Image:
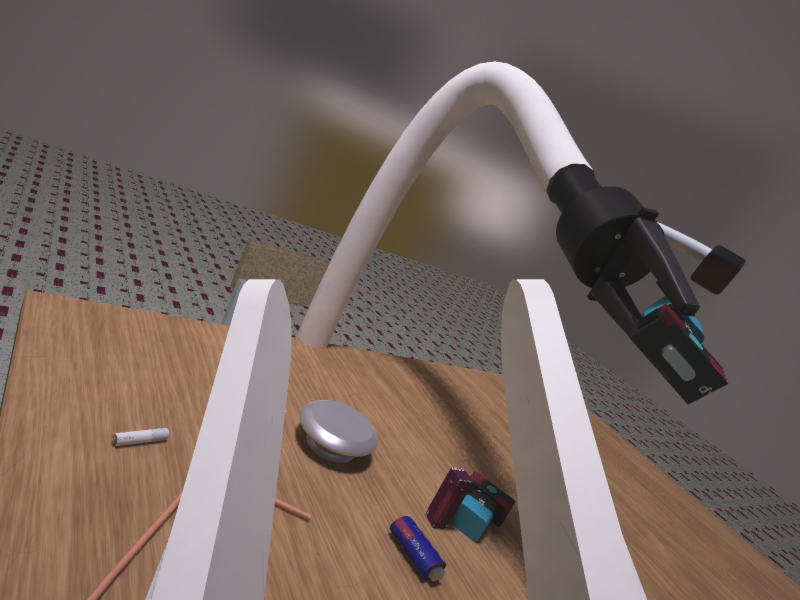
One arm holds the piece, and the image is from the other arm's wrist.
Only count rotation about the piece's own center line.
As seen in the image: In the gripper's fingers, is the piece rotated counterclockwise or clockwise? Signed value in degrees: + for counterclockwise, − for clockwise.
-23
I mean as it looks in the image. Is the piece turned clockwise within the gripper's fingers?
Yes
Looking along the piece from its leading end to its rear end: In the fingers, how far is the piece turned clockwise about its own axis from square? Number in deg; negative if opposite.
23
